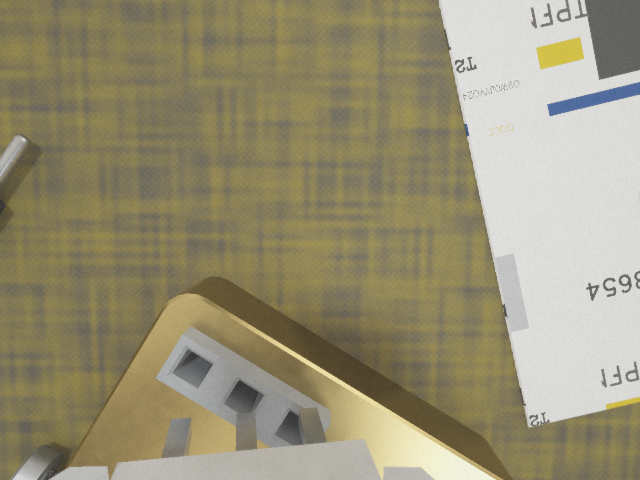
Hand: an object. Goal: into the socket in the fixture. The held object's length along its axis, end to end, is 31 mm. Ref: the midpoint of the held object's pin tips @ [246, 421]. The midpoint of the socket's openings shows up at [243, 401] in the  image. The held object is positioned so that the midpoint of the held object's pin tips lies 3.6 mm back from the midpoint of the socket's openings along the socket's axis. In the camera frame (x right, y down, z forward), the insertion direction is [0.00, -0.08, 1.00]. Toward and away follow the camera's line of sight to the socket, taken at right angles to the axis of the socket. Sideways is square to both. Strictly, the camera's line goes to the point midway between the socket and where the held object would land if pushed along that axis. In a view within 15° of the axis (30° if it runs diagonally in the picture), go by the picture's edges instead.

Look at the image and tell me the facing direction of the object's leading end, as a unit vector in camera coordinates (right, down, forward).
[-0.17, -0.19, 0.97]

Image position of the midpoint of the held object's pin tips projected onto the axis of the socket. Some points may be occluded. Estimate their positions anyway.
[240, 408]

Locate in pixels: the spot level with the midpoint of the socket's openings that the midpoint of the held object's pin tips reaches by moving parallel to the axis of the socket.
[249, 413]

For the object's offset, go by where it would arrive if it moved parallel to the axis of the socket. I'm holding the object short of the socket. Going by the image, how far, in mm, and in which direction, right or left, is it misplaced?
1.9 mm, right

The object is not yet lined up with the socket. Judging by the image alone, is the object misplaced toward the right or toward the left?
Toward the right

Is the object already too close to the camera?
No

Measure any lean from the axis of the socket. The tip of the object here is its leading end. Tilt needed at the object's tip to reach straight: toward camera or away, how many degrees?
Away, 2°

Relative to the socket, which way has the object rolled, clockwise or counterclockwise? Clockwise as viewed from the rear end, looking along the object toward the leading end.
Counterclockwise

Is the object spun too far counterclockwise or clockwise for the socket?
Counterclockwise

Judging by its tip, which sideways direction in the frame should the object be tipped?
Right

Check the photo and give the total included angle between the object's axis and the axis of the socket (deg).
12
